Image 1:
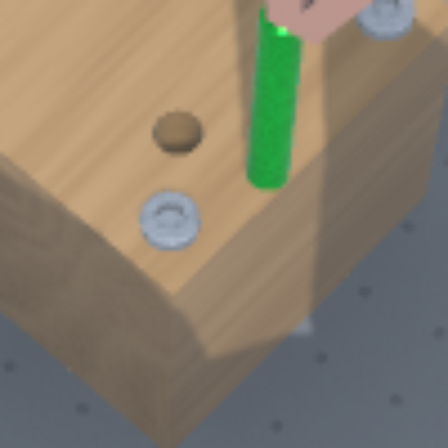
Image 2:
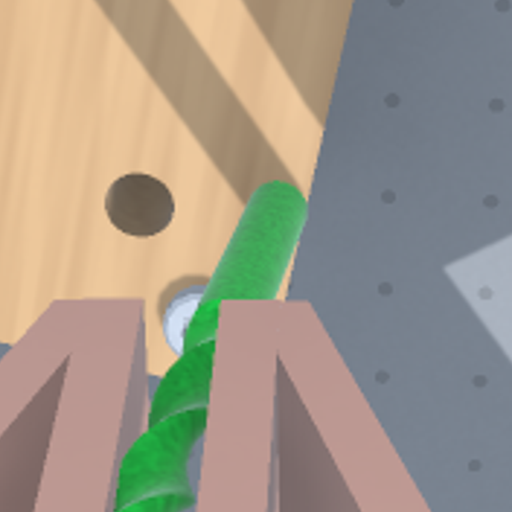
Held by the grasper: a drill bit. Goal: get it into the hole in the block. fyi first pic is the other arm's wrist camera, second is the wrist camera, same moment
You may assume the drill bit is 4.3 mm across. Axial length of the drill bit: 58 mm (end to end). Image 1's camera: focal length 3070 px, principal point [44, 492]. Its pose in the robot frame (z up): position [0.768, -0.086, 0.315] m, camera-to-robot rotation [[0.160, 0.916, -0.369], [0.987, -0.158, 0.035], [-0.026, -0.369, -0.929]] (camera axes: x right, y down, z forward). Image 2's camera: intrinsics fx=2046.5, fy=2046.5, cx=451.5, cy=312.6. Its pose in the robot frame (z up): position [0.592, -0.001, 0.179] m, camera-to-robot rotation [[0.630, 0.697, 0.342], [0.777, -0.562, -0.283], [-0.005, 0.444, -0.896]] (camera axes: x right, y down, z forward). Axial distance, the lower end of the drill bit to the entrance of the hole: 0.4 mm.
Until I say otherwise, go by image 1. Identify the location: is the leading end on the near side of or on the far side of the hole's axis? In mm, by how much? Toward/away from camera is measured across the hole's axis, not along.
near side, 4.4 mm
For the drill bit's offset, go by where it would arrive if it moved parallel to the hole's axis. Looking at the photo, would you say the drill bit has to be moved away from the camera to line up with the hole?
Yes
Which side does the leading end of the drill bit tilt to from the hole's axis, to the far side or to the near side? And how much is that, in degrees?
near side, 7°
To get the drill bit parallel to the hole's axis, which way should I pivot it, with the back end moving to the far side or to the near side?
near side
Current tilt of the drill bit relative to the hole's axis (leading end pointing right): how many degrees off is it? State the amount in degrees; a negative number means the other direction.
0
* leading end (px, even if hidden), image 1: [267, 175]
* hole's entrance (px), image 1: [178, 133]
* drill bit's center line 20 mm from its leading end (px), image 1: [278, 55]
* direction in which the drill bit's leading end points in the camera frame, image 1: [0.01, 0.48, 0.88]
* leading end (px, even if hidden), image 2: [278, 207]
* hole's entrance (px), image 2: [139, 205]
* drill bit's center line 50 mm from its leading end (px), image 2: [149, 501]
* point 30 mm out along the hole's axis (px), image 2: [68, 403]
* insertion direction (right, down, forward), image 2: [0.00, -0.44, 0.90]
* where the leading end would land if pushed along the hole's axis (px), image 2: [279, 205]
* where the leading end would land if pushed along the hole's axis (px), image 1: [267, 177]
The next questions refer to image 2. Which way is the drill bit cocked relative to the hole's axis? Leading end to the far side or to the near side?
far side
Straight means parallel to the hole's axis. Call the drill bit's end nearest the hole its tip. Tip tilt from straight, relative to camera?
5° away from the camera.
